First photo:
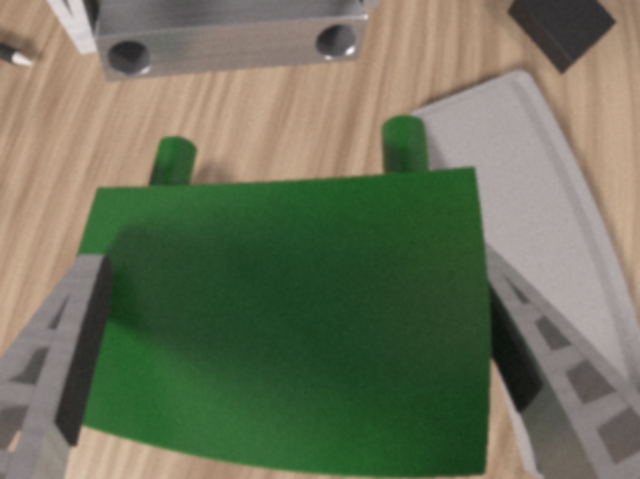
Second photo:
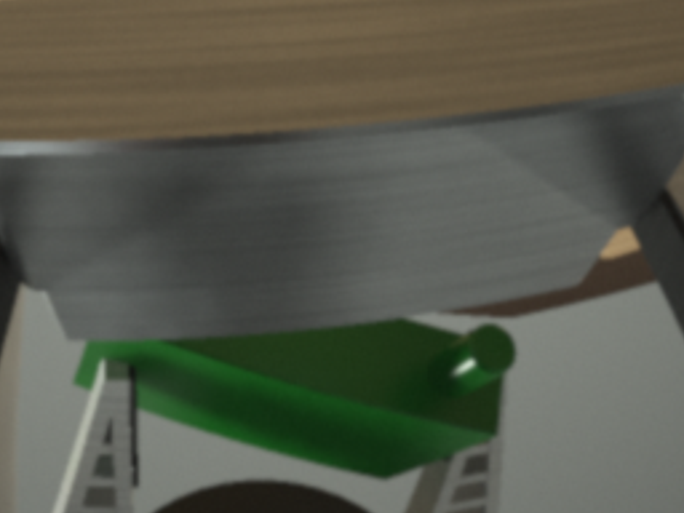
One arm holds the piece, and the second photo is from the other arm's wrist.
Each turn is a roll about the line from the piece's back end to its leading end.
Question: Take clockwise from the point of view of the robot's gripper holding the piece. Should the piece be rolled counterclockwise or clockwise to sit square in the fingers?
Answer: clockwise
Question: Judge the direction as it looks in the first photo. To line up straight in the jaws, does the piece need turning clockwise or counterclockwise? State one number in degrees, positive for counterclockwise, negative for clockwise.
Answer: -19
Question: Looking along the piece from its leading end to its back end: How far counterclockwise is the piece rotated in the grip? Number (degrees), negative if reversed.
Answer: -19
